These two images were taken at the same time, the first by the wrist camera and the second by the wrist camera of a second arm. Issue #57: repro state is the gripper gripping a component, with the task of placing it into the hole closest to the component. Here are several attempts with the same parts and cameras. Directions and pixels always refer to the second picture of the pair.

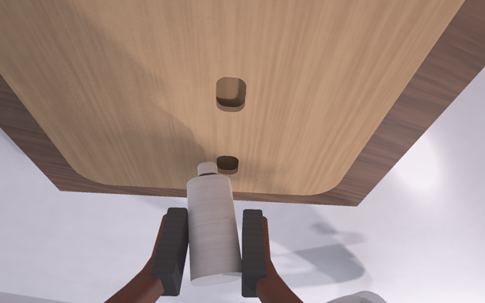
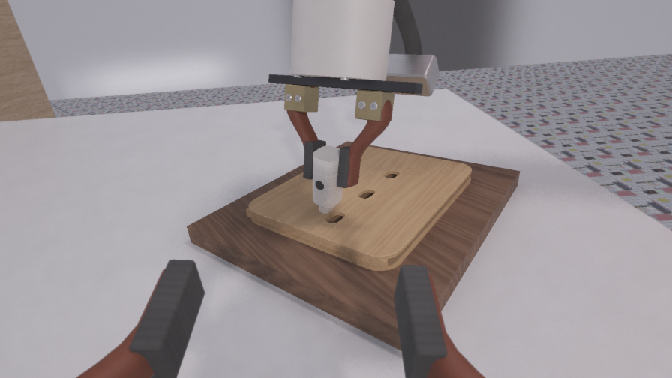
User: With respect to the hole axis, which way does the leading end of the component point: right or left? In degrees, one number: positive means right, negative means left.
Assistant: -5.9
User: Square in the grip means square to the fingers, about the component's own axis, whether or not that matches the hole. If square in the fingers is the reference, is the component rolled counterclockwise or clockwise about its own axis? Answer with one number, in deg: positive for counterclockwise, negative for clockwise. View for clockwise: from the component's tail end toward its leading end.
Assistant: -0.2
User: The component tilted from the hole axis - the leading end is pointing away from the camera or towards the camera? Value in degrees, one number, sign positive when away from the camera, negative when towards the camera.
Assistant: 8.6
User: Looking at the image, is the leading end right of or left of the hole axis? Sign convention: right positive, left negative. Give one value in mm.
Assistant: -5.3
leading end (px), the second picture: (327, 208)
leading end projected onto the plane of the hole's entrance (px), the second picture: (327, 213)

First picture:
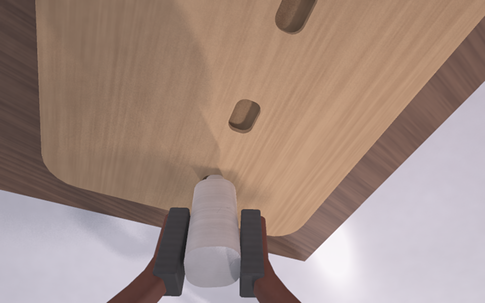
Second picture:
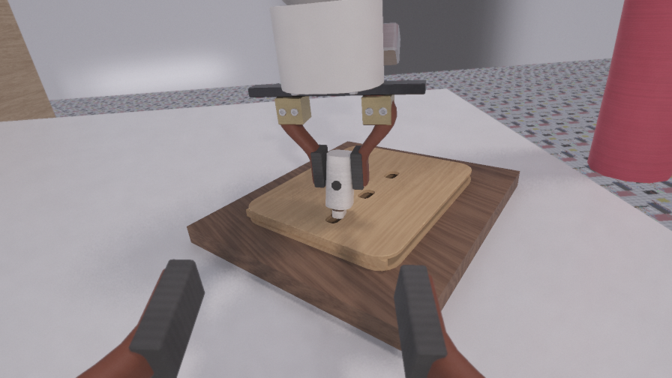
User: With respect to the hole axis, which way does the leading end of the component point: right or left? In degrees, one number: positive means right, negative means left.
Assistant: -5.6
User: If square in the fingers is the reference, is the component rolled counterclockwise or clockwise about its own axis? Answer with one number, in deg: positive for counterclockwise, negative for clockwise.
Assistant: 0.3
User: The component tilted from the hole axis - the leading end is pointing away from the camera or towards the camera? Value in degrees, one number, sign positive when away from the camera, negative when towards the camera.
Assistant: -6.8
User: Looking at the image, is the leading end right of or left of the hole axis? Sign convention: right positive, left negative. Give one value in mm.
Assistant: 2.9
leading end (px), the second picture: (339, 215)
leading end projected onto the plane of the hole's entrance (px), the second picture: (339, 216)
